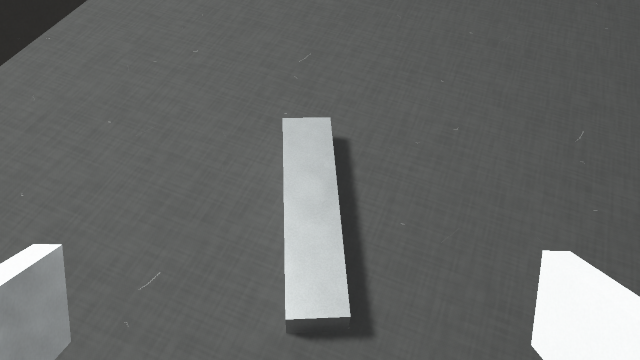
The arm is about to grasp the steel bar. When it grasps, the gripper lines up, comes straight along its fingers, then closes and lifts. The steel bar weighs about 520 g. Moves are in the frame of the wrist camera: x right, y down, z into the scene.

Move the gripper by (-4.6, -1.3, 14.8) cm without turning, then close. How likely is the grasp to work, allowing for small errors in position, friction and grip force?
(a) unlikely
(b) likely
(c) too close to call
a
